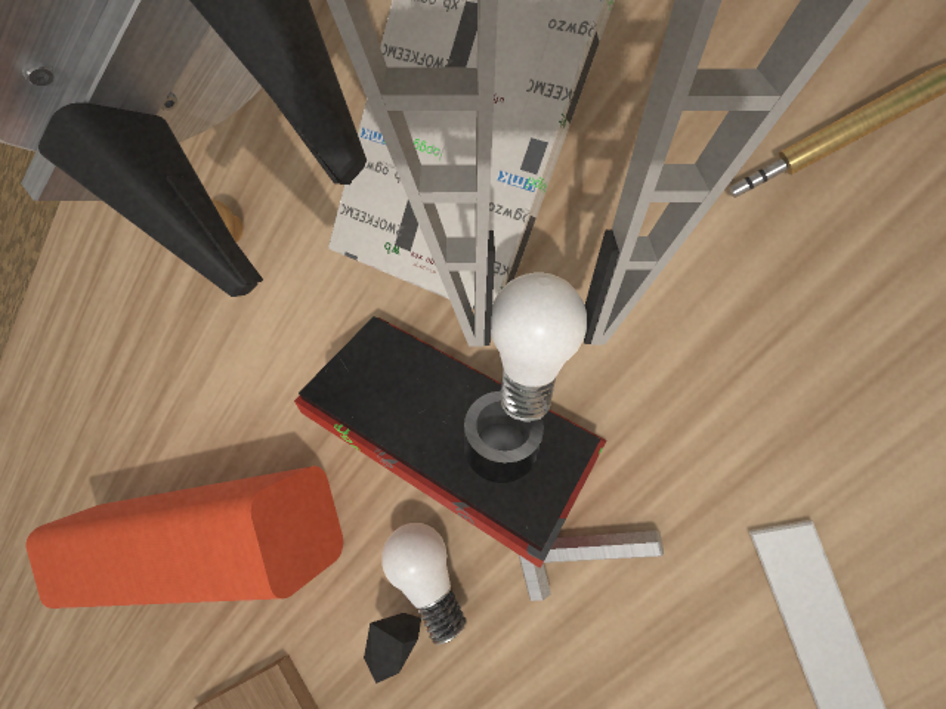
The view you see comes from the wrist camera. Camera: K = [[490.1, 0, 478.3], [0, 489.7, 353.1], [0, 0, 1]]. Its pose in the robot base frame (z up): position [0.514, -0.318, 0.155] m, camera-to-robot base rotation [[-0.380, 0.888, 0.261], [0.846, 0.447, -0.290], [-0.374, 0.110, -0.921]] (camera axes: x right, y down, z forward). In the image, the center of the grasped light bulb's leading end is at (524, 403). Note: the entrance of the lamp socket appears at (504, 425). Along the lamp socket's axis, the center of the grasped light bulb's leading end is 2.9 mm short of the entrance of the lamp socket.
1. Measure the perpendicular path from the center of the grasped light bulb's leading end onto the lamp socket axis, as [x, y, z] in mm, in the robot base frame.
[5.1, -2.1, 5.4]
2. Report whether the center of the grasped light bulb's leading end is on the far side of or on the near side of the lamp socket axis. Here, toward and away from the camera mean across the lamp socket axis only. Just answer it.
Far side
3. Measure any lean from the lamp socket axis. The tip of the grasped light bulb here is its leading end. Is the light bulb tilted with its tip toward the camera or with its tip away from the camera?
It's tilted 13° with its tip toward the camera.
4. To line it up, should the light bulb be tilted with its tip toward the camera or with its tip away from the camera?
Tilt it 13° with its tip away from the camera.
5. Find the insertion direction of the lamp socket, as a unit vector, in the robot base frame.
[0.73, 0.00, -0.69]
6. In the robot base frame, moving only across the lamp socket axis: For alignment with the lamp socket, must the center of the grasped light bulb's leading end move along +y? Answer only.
No
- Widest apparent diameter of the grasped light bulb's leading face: 49 px
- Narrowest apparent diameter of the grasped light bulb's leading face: 36 px
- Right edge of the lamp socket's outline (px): (531, 430)
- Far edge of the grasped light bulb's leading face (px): (527, 386)
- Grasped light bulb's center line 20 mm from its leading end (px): (533, 349)
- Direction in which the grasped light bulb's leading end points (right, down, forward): [-0.04, 0.74, 0.67]
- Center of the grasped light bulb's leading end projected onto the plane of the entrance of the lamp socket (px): (523, 408)
